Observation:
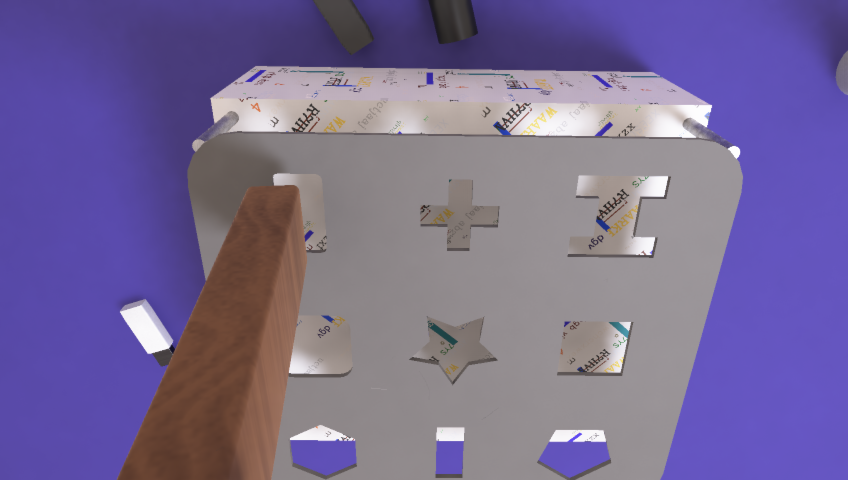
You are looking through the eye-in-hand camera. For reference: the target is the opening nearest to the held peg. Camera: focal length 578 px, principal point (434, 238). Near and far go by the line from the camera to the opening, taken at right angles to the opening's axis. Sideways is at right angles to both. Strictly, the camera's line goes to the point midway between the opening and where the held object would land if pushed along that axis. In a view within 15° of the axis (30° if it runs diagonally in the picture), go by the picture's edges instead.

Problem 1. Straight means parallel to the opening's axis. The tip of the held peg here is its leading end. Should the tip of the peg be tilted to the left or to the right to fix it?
The tip should be tilted to the right.
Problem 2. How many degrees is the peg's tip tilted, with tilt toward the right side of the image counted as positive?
-5°
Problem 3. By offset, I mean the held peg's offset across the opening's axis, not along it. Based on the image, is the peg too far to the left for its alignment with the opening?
Yes
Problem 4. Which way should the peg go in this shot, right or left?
It should go right.
